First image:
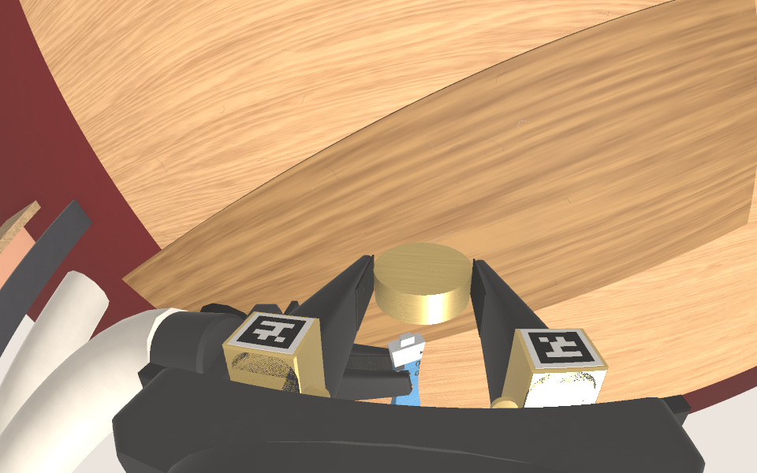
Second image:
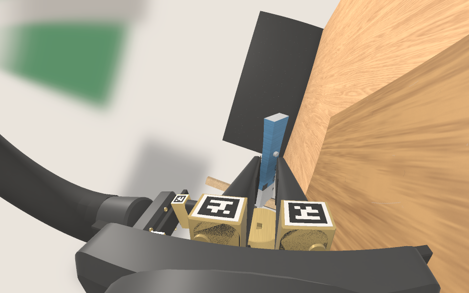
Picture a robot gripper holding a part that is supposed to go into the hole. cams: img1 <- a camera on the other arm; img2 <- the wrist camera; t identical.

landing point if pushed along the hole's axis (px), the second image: [259, 229]

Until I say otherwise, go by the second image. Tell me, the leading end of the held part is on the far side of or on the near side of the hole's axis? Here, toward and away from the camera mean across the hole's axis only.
near side

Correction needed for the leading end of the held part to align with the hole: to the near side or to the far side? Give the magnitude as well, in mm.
far side, 4.9 mm

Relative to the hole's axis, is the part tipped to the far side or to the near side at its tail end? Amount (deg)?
near side, 1 deg
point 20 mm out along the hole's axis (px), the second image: [260, 208]
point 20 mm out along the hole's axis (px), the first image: [415, 325]
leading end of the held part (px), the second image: [261, 204]

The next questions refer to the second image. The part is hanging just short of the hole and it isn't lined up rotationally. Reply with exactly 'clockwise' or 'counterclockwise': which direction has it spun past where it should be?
clockwise
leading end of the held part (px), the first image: [406, 336]
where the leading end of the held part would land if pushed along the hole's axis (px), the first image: [406, 292]

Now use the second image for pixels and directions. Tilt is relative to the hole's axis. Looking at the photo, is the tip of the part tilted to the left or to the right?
To the left.

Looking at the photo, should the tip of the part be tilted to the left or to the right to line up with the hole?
To the right.
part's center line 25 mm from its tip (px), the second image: [266, 178]
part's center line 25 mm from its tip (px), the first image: [406, 364]
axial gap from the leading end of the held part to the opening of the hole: 28.3 mm
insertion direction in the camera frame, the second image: [0.02, 0.91, 0.41]
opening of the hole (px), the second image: [259, 225]
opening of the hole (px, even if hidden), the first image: [416, 293]

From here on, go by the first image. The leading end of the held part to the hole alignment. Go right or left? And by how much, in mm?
right, 4.8 mm

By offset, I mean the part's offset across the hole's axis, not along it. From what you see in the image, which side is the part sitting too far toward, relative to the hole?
The left
